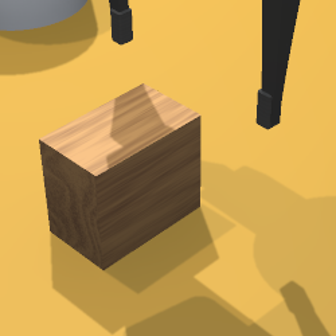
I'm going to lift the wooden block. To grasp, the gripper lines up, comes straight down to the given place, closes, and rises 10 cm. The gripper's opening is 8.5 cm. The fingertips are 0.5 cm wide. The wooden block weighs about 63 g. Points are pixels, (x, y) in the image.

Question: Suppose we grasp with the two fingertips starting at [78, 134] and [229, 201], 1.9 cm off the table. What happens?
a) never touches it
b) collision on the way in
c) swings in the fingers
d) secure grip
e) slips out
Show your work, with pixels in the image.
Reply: Way in: clear.
The fingers overlap it by 3.2 cm from their tips.
Width at the pads: 3.5 cm
Once gripped, the pads press on it about 5° from head-on.
Weight: about 63 g
Center of mass: [123, 174], 1.8 cm horizontally from the middle of where it's gripped
The pads can hold that.
Answer: d
